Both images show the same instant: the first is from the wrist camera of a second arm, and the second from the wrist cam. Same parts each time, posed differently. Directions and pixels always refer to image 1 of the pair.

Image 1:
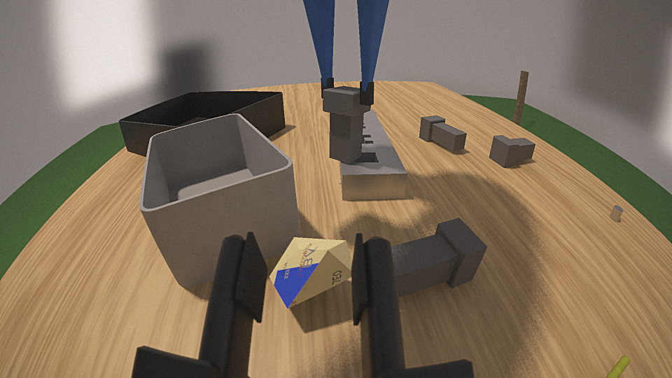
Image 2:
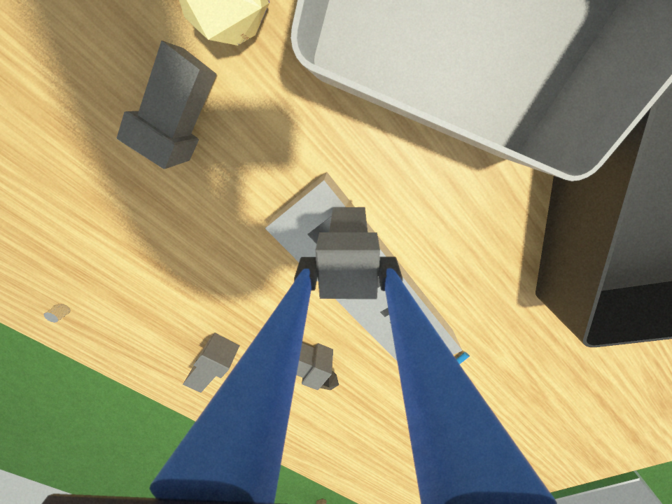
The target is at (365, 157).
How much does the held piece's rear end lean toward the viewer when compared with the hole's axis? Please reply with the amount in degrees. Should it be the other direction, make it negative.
-2
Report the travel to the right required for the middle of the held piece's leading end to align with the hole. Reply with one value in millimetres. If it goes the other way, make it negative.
20
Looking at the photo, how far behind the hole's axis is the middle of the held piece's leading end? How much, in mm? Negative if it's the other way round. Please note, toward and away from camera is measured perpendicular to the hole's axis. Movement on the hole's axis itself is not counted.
-3
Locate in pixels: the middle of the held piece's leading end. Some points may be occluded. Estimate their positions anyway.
(345, 157)
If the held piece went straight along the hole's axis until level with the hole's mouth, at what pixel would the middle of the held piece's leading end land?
(345, 157)
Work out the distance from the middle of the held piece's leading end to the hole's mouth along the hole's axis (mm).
1

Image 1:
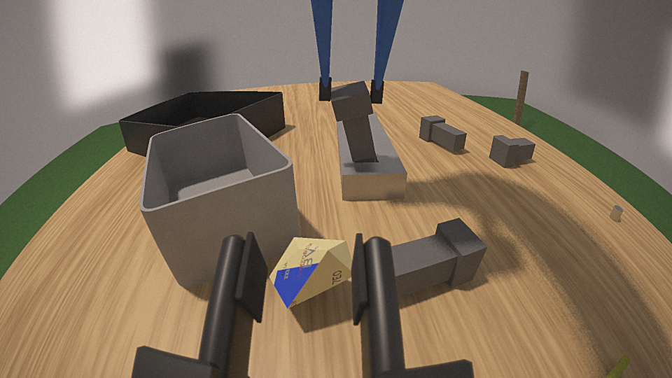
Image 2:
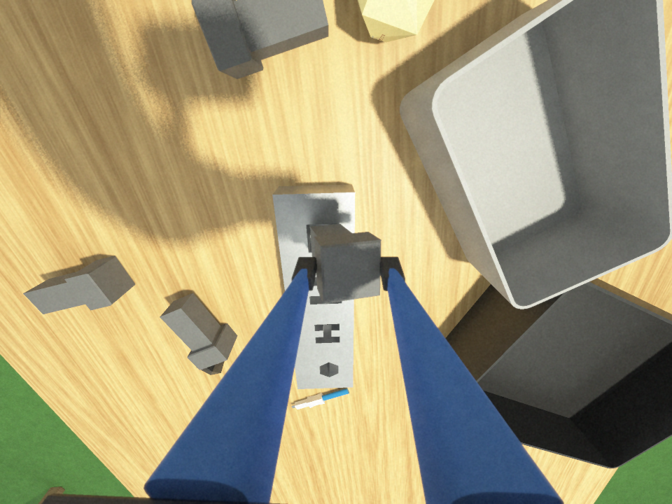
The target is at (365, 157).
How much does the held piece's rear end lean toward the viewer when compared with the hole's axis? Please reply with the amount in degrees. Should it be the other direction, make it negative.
10
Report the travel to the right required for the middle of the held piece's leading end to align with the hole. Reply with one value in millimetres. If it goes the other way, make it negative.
2
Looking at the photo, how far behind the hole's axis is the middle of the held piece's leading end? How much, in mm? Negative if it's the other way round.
-2
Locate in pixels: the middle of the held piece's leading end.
(362, 152)
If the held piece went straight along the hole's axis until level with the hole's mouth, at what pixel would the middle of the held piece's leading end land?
(362, 157)
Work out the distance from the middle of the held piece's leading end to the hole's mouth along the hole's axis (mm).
5

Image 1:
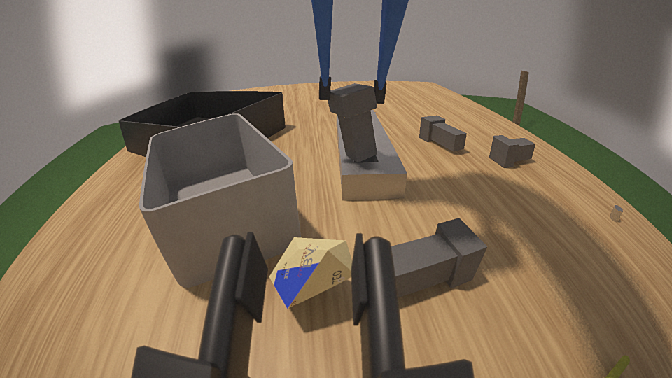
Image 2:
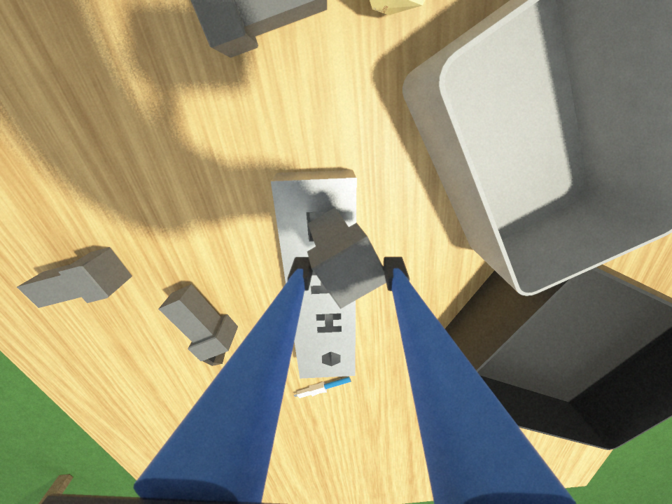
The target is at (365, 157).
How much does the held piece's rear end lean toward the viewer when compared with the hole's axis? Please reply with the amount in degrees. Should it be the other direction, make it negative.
2
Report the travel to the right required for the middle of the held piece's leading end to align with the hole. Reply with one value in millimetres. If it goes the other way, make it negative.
4
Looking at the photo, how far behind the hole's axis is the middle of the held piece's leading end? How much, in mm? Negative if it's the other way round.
-1
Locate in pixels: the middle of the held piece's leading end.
(361, 154)
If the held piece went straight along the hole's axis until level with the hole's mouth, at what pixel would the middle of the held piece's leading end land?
(361, 157)
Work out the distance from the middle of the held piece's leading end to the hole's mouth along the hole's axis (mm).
3

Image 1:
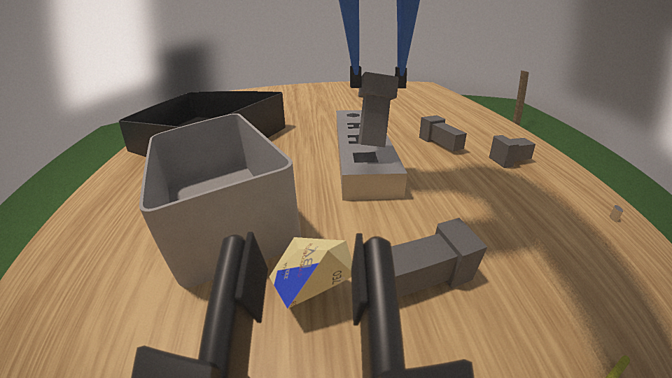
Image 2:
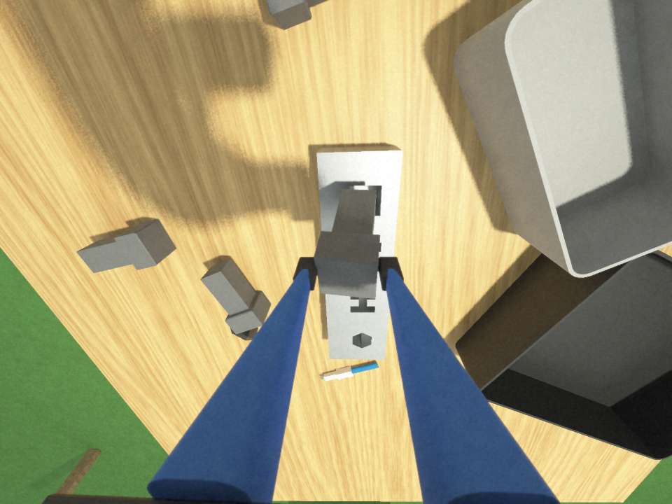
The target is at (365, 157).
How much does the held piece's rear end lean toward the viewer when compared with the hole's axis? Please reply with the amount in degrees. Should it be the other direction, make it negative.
-20
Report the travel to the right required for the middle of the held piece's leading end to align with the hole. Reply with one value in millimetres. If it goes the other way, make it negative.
-5
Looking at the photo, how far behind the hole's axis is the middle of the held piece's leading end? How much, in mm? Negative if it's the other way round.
-2
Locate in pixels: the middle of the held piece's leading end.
(371, 145)
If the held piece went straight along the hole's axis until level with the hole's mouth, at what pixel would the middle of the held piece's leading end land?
(370, 158)
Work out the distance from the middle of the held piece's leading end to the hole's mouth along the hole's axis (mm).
14

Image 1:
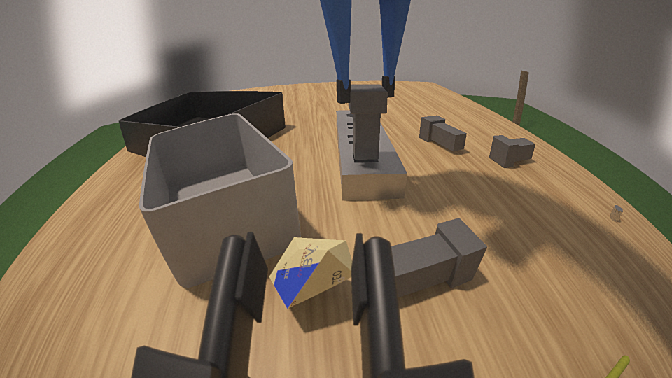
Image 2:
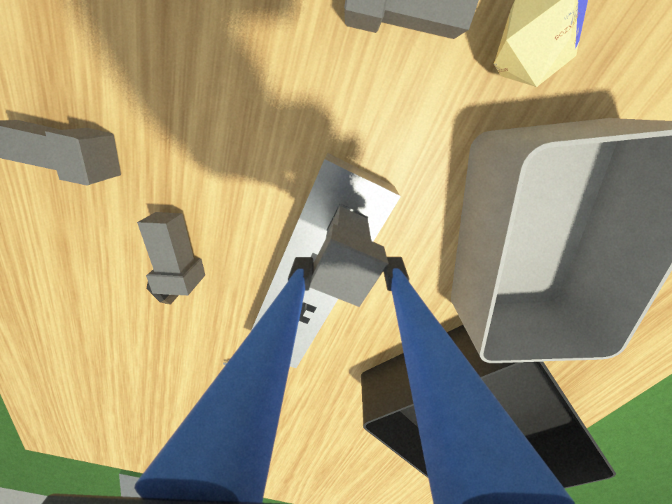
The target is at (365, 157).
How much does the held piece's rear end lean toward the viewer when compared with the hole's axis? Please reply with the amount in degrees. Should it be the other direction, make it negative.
0
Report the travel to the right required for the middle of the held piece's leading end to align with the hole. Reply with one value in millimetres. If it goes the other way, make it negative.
0
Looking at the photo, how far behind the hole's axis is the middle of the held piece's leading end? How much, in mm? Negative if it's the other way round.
0
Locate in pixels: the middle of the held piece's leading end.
(365, 154)
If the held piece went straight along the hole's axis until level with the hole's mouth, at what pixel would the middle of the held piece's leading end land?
(365, 157)
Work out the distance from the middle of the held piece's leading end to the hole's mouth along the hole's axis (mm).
3

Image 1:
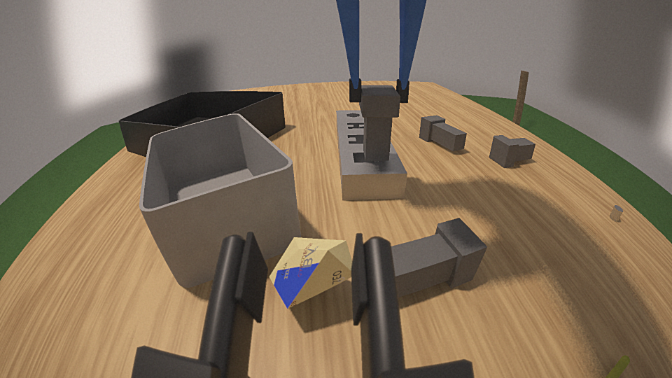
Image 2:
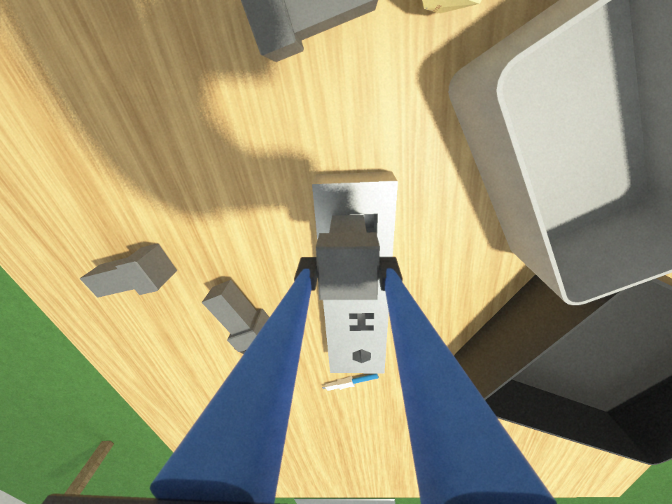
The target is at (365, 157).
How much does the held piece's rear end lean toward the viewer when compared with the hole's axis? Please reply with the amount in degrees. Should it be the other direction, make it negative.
5
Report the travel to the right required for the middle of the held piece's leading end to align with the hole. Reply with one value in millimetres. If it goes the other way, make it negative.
-10
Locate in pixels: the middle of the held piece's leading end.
(375, 154)
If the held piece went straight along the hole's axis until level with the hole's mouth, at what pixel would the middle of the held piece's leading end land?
(375, 157)
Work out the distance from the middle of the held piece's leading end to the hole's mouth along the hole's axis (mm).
2
